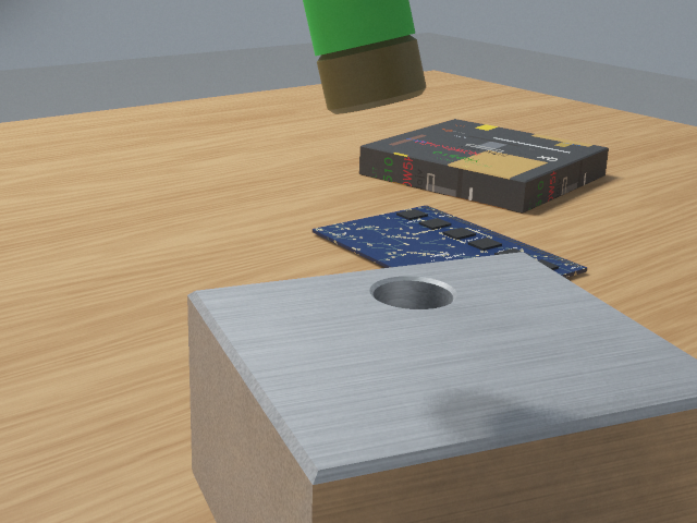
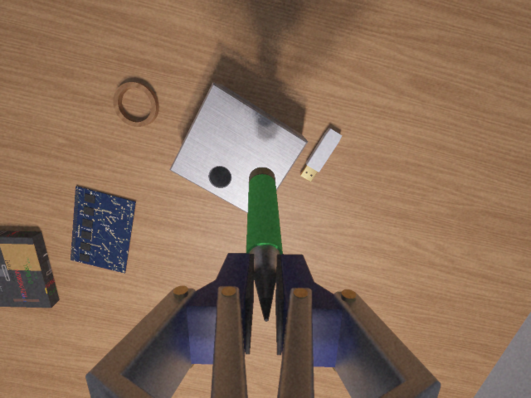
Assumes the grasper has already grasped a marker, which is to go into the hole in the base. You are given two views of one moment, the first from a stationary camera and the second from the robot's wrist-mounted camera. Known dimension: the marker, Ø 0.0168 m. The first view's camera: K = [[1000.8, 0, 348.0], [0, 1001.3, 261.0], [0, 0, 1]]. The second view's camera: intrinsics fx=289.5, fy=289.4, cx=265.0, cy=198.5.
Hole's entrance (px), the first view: (413,292)
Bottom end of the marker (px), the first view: (378,104)
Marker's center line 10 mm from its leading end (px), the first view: (365,43)
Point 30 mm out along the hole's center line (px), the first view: (421,157)
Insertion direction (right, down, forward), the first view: [-0.03, 0.94, 0.35]
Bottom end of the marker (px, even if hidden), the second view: (262,177)
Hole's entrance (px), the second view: (220,177)
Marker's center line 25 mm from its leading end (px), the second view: (262,200)
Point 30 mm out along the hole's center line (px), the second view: (213,188)
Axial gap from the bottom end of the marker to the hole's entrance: 48.1 mm
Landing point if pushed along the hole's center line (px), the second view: (263,161)
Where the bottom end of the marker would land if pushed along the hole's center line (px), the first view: (366,364)

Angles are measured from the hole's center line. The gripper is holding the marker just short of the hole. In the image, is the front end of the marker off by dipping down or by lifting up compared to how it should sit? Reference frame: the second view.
up

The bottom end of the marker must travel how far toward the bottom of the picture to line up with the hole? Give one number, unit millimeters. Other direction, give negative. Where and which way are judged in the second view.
12.9

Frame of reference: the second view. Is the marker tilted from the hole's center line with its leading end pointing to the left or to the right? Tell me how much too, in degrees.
2 deg left

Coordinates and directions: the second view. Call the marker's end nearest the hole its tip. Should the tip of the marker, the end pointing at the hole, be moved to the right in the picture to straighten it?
Yes

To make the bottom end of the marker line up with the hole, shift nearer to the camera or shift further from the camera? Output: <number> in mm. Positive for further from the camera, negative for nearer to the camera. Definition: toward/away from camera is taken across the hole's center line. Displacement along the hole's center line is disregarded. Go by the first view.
36.5
